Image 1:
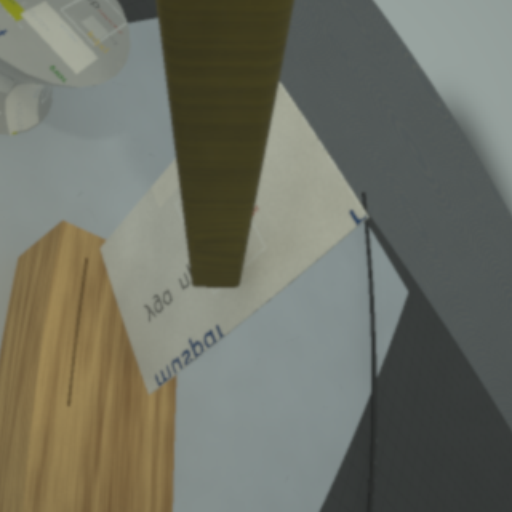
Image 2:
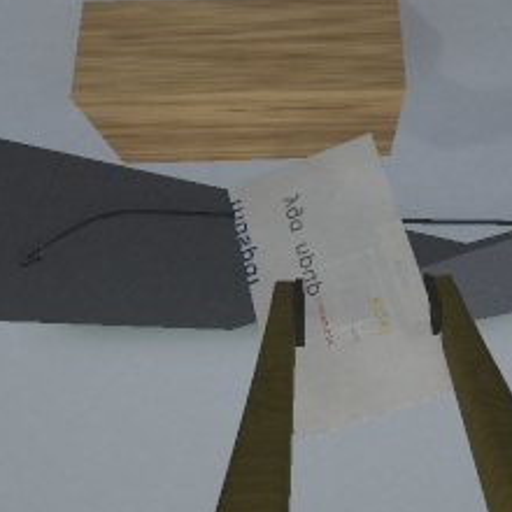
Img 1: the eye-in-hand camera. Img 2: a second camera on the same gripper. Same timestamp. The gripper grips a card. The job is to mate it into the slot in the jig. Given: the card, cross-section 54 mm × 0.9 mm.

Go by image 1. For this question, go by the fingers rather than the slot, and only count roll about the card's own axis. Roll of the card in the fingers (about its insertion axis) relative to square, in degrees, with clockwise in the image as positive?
-17°

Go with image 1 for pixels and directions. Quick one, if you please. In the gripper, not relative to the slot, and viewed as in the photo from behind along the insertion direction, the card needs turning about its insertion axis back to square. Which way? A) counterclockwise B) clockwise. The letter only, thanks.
B

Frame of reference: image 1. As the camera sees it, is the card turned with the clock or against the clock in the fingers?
against

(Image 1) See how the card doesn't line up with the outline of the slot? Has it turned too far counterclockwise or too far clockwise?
counterclockwise

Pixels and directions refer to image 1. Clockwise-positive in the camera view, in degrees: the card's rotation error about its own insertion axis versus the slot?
-16°

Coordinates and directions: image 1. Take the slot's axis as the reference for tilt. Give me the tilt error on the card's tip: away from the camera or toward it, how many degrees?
Toward the camera, 5°

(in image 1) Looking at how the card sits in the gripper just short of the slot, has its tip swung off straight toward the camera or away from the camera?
Its tip has swung 5° toward the camera.

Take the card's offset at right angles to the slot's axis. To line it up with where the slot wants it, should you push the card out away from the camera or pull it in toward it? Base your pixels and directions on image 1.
Pull in

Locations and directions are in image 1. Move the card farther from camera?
No

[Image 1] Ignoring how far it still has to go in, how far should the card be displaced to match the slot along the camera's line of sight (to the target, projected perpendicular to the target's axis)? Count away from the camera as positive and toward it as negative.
-6.0 mm

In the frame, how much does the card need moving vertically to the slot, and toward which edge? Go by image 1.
3.3 mm, toward the top edge

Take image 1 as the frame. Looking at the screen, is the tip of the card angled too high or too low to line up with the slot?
Too low

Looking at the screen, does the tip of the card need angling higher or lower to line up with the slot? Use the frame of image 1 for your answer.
Higher
